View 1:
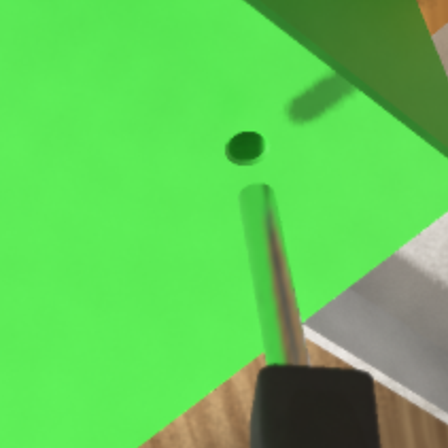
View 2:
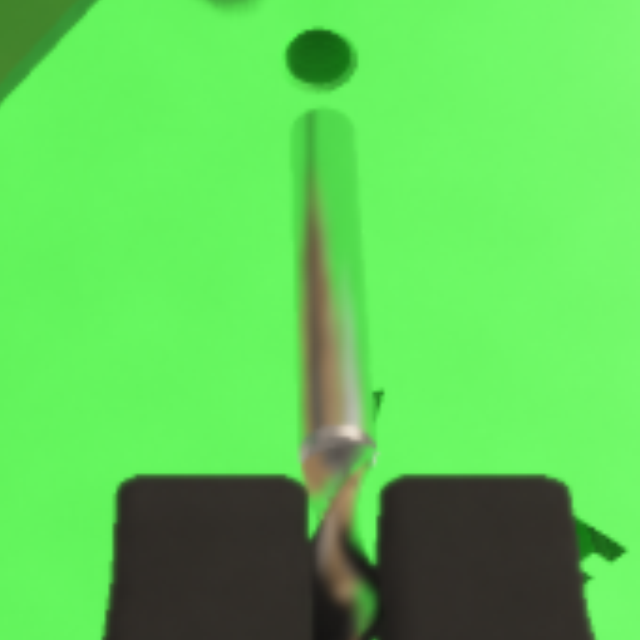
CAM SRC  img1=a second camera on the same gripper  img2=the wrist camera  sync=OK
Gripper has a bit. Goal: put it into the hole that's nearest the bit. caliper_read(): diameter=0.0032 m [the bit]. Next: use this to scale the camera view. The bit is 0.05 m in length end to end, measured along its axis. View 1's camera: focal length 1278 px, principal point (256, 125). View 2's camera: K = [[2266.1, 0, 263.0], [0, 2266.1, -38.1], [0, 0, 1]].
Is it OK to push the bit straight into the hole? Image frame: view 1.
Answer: Yes. It's lined up and straight, so push it straight in.
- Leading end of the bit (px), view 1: (256, 194)
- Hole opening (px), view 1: (247, 148)
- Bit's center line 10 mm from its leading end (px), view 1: (272, 278)
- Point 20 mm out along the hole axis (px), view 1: (279, 315)
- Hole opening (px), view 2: (317, 60)
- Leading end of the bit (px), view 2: (322, 130)
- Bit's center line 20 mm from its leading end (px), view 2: (336, 415)
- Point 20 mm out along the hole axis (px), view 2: (332, 318)
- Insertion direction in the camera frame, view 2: [-0.01, -0.52, 0.85]
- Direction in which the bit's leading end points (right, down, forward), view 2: [-0.01, -0.52, 0.85]
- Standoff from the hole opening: 6.1 mm
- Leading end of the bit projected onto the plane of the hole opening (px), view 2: (318, 60)
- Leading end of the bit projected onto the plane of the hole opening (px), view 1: (247, 148)
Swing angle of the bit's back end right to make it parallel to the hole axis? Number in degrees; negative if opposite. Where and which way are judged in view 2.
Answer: 0
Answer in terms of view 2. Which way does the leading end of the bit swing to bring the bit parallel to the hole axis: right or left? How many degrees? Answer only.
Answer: 0 deg
